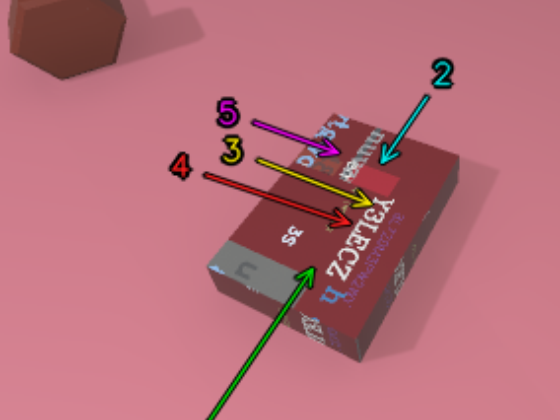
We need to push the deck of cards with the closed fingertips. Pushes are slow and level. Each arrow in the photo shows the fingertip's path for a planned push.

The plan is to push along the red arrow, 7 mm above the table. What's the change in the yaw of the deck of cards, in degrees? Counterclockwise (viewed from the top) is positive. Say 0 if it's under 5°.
0
